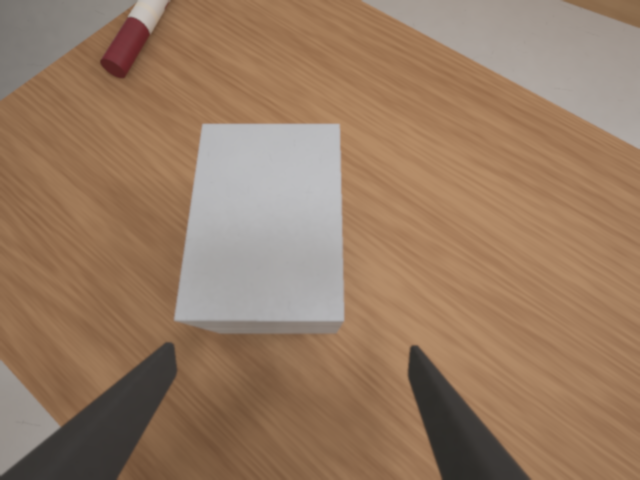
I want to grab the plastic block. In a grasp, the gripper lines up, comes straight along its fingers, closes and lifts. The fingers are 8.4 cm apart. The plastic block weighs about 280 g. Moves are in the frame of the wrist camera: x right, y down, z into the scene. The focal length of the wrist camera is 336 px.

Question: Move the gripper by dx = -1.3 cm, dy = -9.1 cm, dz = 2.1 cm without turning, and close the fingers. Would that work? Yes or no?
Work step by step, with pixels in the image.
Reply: Open fingertips: (166, 124) and (364, 126)
Their height above the table: 6.6 cm
Way in: clear.
Between the pads: nothing. They close 0.3 cm short of it.
Answer: No
